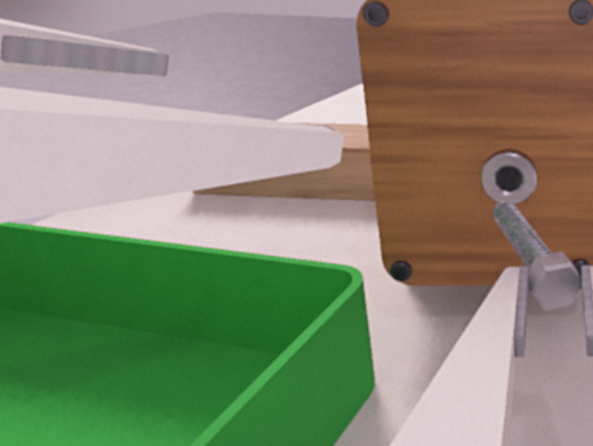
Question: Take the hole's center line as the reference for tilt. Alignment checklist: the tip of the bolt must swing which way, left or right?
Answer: right
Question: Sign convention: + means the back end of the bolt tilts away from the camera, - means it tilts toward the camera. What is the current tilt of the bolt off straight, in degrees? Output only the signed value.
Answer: -6
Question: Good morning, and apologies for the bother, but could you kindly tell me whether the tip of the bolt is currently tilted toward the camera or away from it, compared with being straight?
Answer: Away
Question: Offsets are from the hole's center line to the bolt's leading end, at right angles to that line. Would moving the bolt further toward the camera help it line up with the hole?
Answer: Yes
